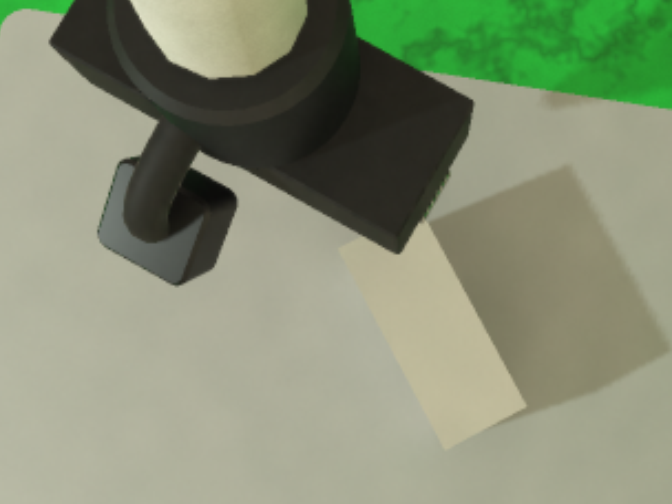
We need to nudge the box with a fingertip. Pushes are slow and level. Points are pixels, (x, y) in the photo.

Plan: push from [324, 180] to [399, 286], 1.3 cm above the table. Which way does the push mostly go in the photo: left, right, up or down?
down

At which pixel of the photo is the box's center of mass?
[431, 330]

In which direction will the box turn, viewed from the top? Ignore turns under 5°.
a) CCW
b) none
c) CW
b
